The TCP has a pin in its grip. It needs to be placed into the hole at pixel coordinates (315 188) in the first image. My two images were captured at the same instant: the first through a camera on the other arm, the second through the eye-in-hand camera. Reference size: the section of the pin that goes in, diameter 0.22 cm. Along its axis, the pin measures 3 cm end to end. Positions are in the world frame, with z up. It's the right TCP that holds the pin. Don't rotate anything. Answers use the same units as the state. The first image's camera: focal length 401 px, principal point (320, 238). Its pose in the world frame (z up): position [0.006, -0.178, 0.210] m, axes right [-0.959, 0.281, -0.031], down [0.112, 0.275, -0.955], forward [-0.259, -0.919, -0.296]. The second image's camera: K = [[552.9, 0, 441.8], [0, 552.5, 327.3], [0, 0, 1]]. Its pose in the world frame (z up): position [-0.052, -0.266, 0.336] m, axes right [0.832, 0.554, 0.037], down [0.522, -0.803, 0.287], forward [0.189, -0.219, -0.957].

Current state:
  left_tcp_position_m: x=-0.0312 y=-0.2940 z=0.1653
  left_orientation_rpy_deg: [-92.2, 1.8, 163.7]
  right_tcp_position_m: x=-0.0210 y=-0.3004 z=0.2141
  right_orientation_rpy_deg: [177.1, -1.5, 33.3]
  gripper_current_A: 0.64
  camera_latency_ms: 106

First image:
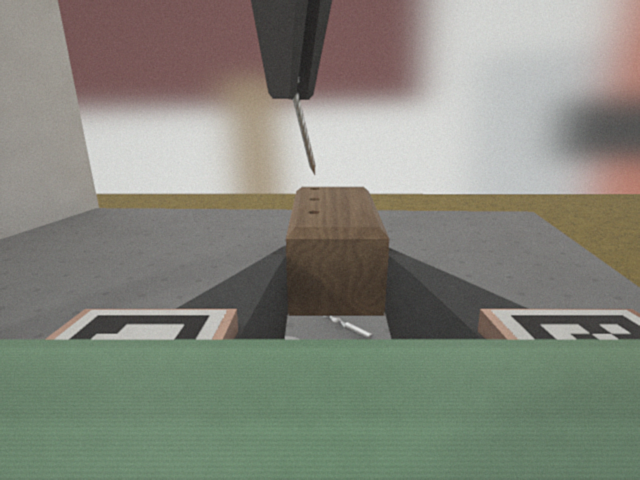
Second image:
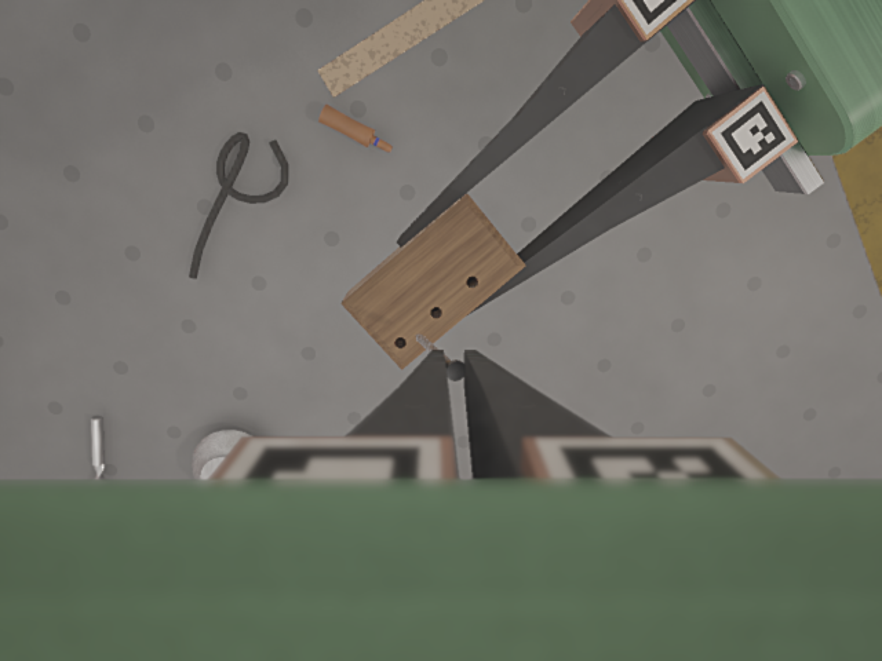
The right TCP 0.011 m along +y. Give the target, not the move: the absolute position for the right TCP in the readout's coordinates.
x=-0.0210 y=-0.2894 z=0.2141
